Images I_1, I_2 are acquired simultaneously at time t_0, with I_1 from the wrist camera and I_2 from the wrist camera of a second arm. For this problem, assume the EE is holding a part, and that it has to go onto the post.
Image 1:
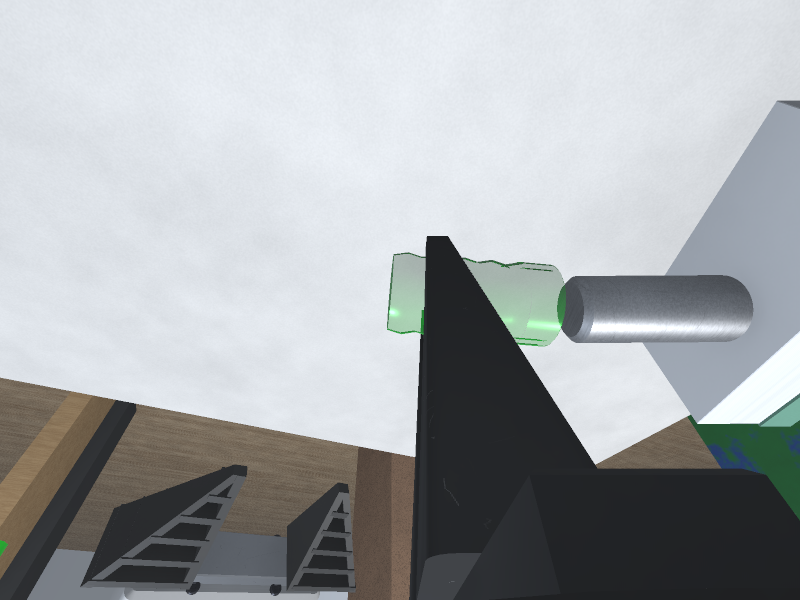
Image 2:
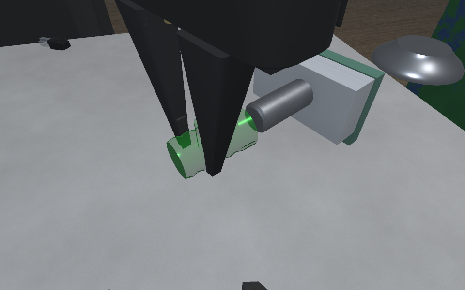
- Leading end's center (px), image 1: x=545, y=305
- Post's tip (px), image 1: x=569, y=309
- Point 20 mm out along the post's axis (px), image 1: x=508, y=309
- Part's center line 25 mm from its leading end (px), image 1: x=470, y=299
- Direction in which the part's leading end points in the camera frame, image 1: [1.00, 0.09, 0.05]
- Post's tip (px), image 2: x=253, y=119
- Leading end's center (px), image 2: x=245, y=126
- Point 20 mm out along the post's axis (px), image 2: x=230, y=132
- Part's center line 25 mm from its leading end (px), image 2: x=213, y=142
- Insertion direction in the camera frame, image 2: [0.76, -0.46, 0.46]
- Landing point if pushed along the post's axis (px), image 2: x=253, y=121
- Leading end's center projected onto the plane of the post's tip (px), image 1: x=567, y=305
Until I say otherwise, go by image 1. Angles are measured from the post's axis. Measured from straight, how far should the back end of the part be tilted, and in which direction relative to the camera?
2°, away from the camera
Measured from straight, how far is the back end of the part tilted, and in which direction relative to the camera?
2°, toward the camera
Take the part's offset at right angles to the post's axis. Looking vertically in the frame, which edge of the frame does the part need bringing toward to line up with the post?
The bottom edge
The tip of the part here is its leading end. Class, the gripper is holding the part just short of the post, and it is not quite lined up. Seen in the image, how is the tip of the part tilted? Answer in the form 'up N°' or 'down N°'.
down 5°
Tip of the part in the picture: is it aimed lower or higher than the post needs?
lower
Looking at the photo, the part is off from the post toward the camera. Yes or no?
No
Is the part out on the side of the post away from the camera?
Yes
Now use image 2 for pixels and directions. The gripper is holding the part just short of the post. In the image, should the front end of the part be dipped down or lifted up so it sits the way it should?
up
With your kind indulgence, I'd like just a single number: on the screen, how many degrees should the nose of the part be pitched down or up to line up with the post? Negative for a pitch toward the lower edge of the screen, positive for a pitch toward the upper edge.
+3°
